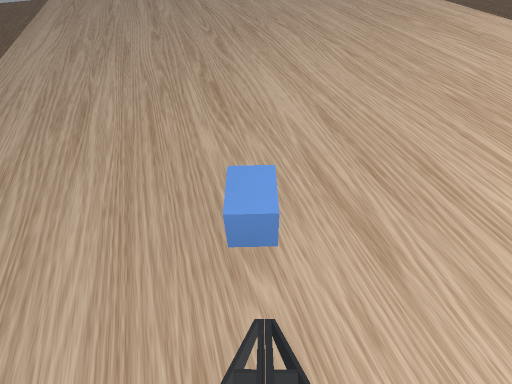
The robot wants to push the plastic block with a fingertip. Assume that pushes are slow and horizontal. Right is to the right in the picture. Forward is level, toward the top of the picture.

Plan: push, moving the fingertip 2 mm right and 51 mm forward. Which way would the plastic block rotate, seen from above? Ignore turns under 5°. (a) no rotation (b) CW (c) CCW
c

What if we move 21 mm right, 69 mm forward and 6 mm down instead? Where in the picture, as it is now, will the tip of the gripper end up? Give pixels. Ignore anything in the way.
(299, 206)
